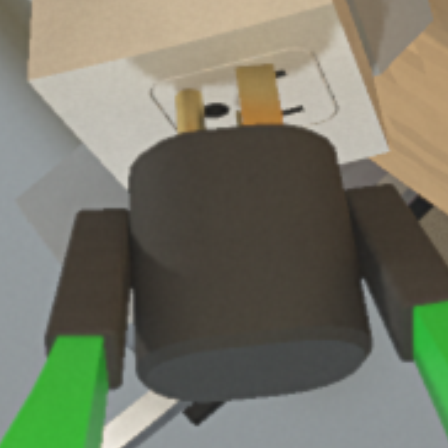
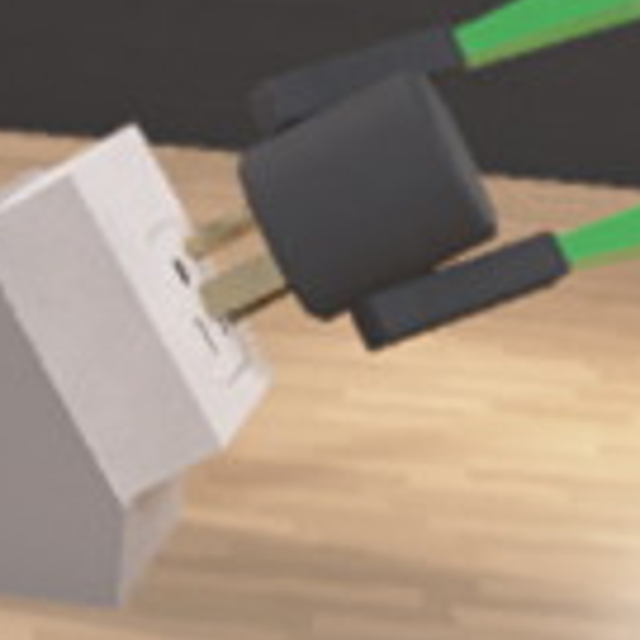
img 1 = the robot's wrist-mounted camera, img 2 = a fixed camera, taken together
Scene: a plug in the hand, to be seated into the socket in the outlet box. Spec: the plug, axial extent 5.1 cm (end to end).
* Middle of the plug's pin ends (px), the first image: (223, 91)
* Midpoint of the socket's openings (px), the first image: (247, 102)
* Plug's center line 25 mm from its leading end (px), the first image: (238, 220)
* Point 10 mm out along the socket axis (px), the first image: (252, 152)
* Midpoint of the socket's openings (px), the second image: (198, 301)
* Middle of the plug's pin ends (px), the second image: (200, 280)
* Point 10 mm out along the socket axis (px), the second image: (248, 274)
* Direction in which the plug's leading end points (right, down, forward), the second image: [-0.89, 0.45, 0.11]
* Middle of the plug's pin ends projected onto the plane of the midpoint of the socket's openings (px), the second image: (198, 282)
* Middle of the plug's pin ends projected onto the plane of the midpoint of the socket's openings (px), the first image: (223, 88)

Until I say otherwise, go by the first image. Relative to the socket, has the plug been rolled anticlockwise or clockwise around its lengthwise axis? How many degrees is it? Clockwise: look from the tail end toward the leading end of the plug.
Clockwise, 17°

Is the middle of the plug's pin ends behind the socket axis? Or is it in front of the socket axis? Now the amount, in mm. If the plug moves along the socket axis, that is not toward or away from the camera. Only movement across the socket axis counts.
In front, 5.5 mm

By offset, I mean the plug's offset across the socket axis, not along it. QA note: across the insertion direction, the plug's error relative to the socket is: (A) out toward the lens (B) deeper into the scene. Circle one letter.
A

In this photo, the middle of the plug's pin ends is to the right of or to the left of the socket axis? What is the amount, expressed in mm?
Left, 3.8 mm
